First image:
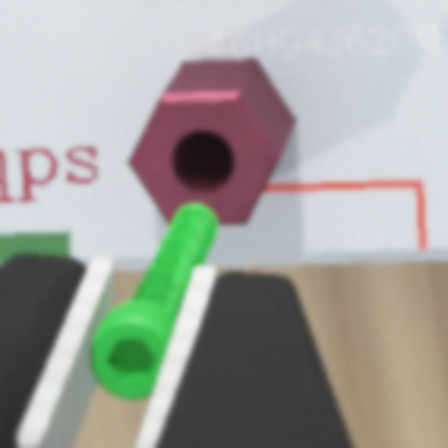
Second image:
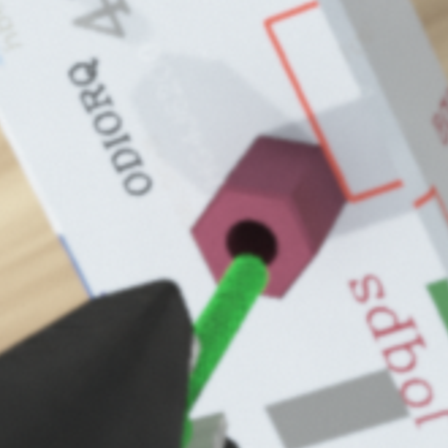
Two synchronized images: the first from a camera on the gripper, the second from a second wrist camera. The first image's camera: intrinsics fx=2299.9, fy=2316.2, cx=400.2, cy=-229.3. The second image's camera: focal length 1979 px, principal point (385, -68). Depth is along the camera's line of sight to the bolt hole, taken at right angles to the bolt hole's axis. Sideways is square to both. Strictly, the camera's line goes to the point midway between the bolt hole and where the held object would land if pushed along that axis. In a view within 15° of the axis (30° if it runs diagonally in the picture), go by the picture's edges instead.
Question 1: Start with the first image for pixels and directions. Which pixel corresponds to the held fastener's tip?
(195, 226)
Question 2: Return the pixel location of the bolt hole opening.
(203, 161)
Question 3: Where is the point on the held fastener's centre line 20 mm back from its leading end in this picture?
(143, 335)
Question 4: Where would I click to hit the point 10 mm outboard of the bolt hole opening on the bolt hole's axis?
(180, 204)
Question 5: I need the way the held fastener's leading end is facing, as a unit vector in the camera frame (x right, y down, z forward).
[0.06, -0.10, 0.99]
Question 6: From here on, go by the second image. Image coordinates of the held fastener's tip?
(249, 273)
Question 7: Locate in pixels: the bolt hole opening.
(251, 244)
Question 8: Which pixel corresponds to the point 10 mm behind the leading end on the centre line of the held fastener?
(209, 339)
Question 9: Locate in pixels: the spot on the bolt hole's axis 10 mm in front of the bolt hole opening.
(214, 305)
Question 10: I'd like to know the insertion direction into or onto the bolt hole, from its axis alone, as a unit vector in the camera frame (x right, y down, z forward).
[0.21, -0.29, 0.93]
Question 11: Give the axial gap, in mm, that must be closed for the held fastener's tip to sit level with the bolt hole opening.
7.1 mm
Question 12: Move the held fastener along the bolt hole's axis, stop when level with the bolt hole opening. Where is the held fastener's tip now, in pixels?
(274, 231)
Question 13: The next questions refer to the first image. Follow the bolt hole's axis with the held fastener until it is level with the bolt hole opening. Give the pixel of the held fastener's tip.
(211, 194)
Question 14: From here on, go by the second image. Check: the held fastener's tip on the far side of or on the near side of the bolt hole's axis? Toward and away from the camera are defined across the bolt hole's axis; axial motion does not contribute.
Near side
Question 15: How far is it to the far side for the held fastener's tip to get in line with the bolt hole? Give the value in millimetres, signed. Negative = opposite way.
2.1
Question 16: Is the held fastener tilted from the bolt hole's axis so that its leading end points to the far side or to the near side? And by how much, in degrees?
0°
